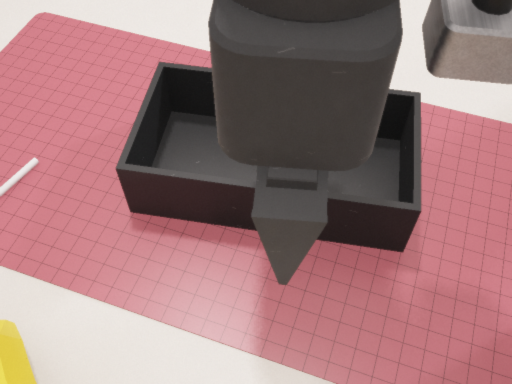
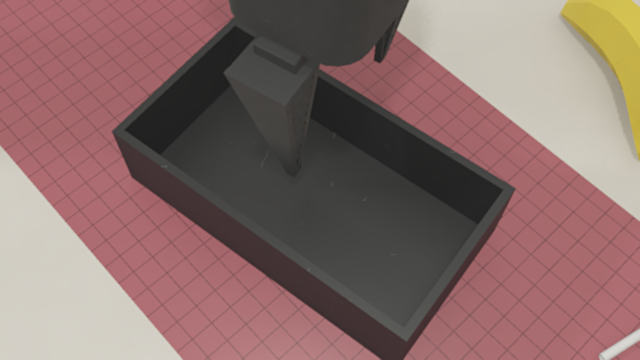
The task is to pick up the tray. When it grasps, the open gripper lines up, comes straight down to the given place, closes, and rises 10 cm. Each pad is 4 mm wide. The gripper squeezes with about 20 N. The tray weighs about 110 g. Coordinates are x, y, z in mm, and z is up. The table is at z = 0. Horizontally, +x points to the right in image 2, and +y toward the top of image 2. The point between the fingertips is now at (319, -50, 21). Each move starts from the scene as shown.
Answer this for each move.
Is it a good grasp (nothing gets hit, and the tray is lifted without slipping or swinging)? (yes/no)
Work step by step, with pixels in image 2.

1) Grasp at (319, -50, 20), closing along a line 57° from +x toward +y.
Open fingertips: (297, 165) and (376, 62)
Their height above the table: 20 mm
Way in: clear.
The fingers overlap it by 23 mm from their tips.
Width at the pads: 3 mm
Once gripped, the pads press on it head-on.
Weight: about 110 g
Center of mass: (310, 188), 43 mm horizontally from the middle of where it's gripped
The pads can hold that.
Answer: yes

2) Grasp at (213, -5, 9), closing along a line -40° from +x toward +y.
Open fingertips: (97, 21) and (192, 90)
Their height above the table: 9 mm
Way in: a finger hits the tray at (195, 53).
Answer: no

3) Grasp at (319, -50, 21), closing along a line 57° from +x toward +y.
Open fingertips: (297, 166) and (376, 62)
Their height above the table: 21 mm
Way in: clear.
The fingers overlap it by 22 mm from their tips.
Width at the pads: 3 mm
Once gripped, the pads press on it head-on.
Weight: about 110 g
Center of mass: (310, 188), 43 mm horizontally from the middle of where it's gripped
The pads can hold that.
Answer: yes

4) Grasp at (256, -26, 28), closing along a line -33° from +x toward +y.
Open fingertips: (158, 32) and (275, 97)
Their height above the table: 28 mm
Way in: clear.
The fingers overlap it by 16 mm from their tips.
Width at the pads: 3 mm
Once gripped, the pads press on it head-on.
Weight: about 110 g
Center of mass: (310, 188), 83 mm horizontally from the middle of where it's gripped
The pads can hold that.
Answer: yes

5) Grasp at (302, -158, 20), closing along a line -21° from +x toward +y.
Open fingertips: (222, 288) and (383, 348)
Their height above the table: 20 mm
Way in: a finger hits the tray at (393, 332).
Answer: no
